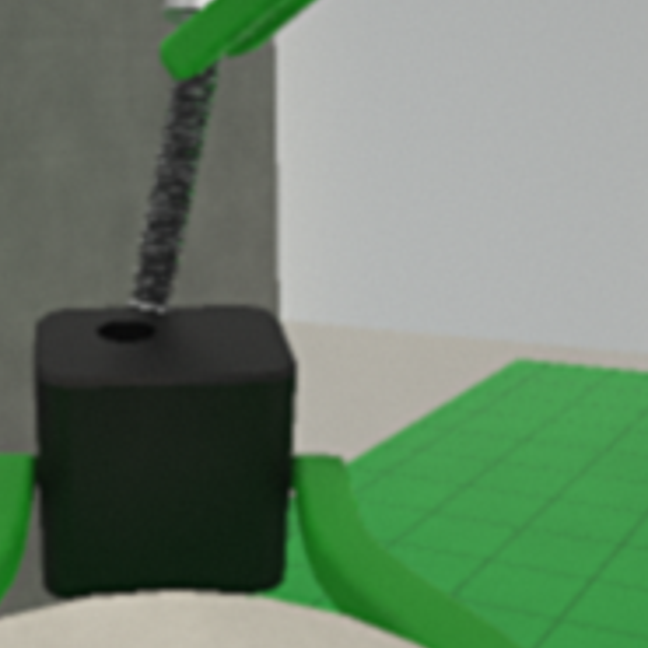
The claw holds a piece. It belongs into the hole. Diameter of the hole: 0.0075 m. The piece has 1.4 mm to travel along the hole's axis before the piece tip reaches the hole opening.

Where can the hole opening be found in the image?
(126, 331)
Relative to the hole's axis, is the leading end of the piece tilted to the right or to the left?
left
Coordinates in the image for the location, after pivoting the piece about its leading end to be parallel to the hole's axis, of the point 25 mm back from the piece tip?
(149, 111)
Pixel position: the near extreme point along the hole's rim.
(125, 343)
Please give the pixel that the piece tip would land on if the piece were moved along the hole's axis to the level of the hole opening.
(148, 320)
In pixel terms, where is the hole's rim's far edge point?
(126, 319)
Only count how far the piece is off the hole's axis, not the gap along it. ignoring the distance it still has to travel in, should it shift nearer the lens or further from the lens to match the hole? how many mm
nearer the lens, 4 mm
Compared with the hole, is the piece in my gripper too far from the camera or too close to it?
It's too far from the camera.
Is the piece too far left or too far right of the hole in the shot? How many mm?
Right, 3 mm
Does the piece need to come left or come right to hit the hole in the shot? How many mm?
Left, 3 mm
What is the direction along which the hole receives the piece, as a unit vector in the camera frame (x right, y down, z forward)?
[-0.02, 0.90, 0.44]
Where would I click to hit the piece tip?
(148, 310)
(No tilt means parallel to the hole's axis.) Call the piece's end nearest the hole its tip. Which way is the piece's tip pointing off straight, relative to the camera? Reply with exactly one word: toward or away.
toward
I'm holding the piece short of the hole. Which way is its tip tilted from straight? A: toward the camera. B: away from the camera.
A
